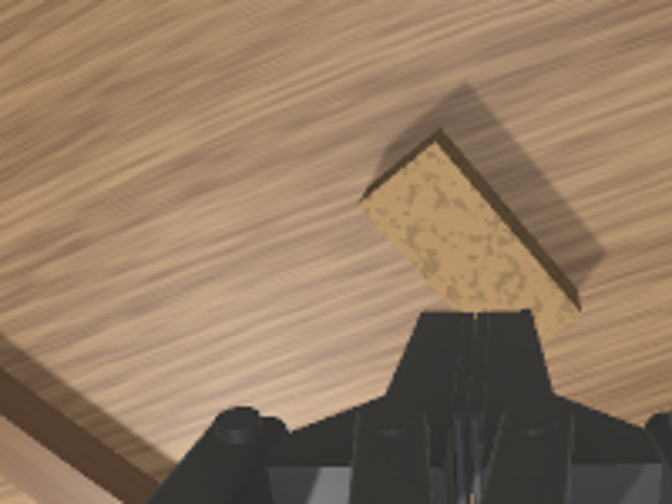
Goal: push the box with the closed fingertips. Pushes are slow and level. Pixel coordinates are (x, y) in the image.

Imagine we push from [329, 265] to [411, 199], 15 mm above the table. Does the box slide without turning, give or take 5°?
No.
